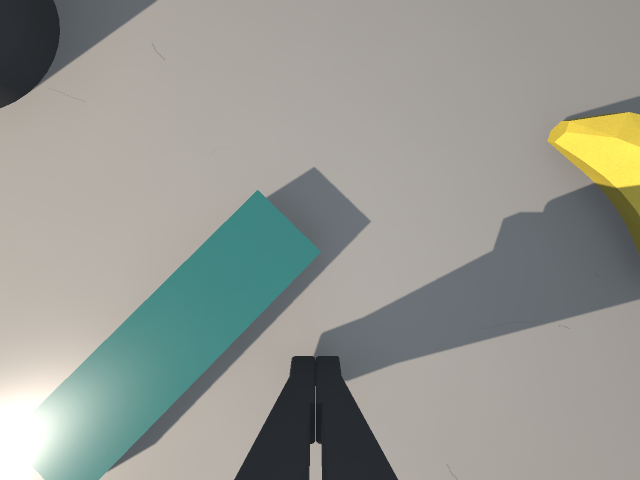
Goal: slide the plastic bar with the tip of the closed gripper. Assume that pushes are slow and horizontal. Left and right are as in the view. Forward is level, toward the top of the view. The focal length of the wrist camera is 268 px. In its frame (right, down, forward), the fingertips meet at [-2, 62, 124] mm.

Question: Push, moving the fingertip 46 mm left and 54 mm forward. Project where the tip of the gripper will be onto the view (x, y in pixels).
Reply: [217, 256]

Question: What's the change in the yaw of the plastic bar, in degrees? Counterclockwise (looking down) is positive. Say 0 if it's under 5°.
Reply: 32

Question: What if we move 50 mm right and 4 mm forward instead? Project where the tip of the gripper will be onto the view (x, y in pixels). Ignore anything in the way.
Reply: [423, 363]
